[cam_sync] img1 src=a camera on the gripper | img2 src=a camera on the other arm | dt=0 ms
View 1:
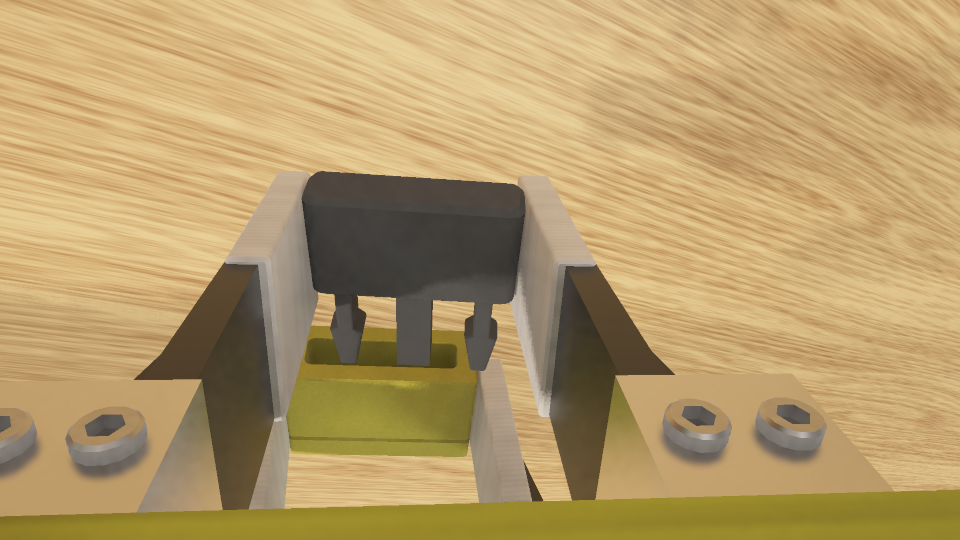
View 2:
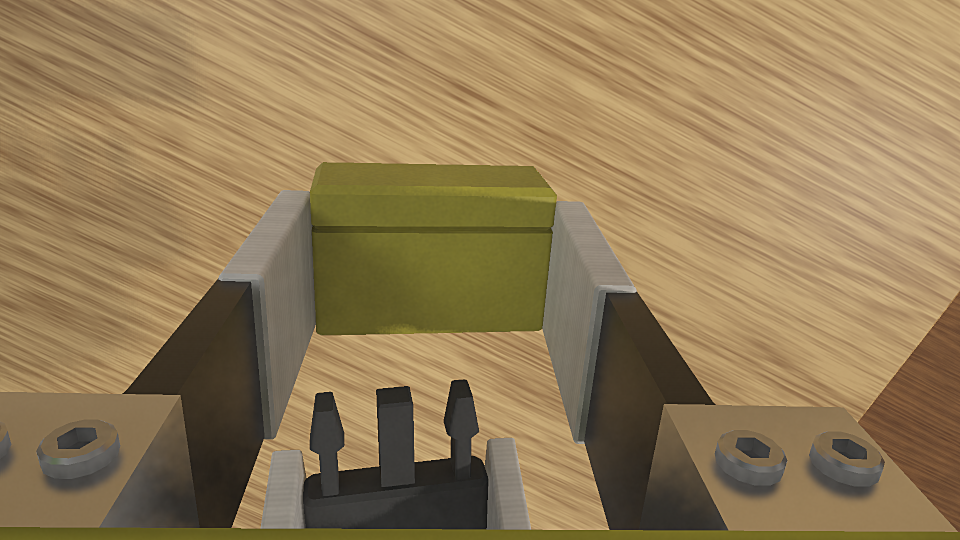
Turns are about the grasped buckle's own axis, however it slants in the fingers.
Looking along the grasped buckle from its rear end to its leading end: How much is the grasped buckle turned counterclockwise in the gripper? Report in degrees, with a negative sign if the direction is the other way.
-4.9
